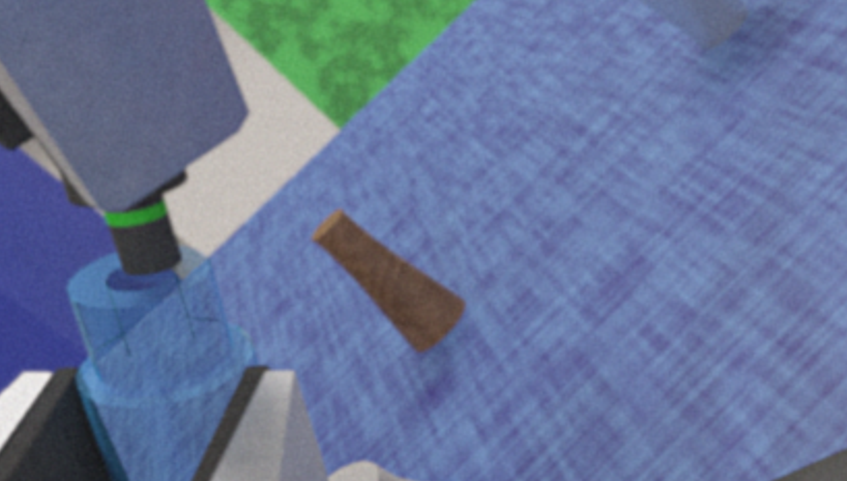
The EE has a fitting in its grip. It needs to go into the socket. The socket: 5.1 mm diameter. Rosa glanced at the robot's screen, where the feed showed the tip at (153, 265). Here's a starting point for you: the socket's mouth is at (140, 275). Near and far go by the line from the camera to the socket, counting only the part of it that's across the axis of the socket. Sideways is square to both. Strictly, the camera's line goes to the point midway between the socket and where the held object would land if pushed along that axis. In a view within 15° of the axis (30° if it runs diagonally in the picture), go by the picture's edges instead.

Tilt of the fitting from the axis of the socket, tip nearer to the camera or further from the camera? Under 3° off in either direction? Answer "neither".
Nearer

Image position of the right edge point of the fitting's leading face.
(183, 258)

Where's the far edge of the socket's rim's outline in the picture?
(136, 262)

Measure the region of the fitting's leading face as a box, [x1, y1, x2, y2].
[123, 254, 183, 276]

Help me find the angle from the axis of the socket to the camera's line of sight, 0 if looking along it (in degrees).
65

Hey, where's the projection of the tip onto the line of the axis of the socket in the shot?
(138, 270)

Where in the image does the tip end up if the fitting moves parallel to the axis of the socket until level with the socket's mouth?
(154, 269)
